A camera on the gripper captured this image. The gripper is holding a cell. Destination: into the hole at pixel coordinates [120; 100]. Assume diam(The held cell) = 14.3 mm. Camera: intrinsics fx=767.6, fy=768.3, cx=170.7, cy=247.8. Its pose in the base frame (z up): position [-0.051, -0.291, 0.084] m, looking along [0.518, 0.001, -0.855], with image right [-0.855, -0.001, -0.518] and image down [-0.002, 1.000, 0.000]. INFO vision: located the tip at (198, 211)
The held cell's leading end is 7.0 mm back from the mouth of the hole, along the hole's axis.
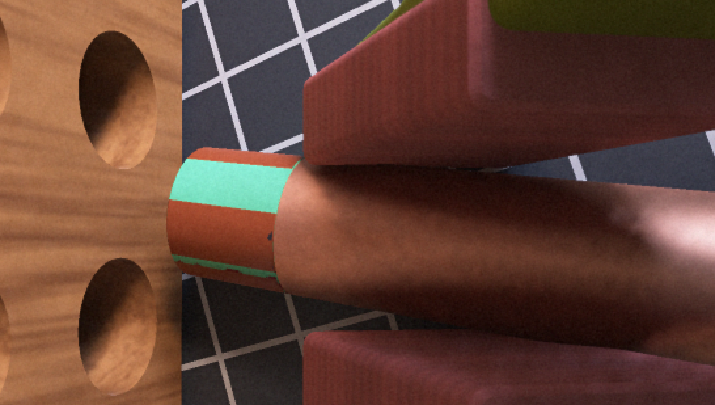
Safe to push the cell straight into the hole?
No. Tilt the cell's back end 8° up in the image, pivoting on its tip. Shift the cell 12.8 mm up in the image and 3.5 mm closer to the camera. Then guide it straight in.

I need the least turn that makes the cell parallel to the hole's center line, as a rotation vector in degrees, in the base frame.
[0, -1, 8]

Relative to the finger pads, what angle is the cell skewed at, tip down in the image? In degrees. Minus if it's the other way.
-8

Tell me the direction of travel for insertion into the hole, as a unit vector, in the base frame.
[1.00, 0.00, 0.00]

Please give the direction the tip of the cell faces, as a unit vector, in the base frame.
[0.99, -0.14, -0.01]

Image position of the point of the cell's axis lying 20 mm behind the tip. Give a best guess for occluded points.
(374, 235)

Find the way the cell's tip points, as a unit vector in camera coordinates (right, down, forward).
[-0.84, -0.14, 0.52]

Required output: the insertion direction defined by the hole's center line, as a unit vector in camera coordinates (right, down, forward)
[-0.86, 0.00, 0.52]

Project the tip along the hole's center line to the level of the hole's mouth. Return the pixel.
(146, 212)
